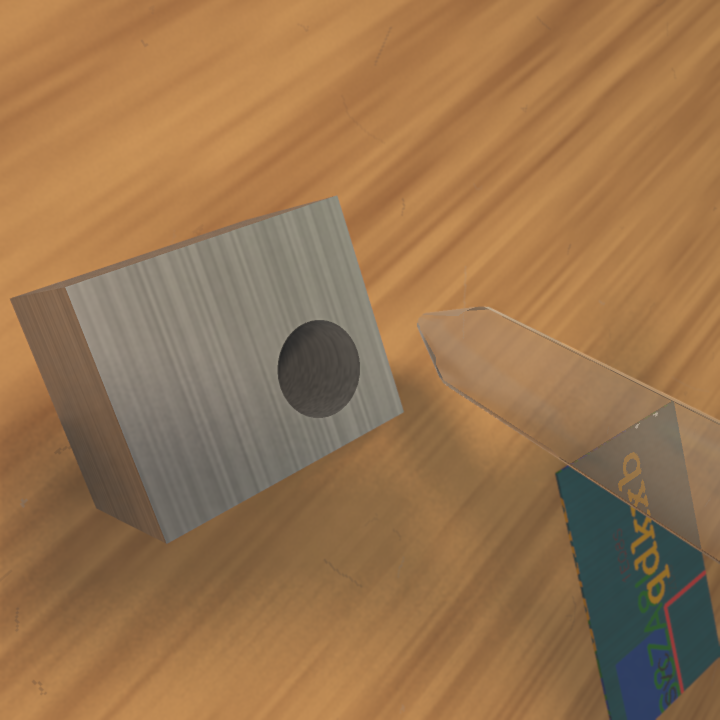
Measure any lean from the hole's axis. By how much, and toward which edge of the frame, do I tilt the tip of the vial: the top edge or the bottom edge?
21° toward the bottom edge
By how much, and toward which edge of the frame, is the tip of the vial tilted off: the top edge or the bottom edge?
21° toward the top edge
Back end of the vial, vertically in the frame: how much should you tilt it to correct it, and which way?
21°, up
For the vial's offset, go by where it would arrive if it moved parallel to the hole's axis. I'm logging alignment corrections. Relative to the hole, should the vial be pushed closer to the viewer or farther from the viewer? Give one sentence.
It should be pushed closer to the viewer.
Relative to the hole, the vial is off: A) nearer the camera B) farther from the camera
B
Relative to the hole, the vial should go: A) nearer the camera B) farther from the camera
A
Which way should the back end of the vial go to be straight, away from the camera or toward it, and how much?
Away from the camera, 2 degrees.
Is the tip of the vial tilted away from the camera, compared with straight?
Yes
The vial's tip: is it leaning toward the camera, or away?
away
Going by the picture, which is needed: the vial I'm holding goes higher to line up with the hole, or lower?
lower
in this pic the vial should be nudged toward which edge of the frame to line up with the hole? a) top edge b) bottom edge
b
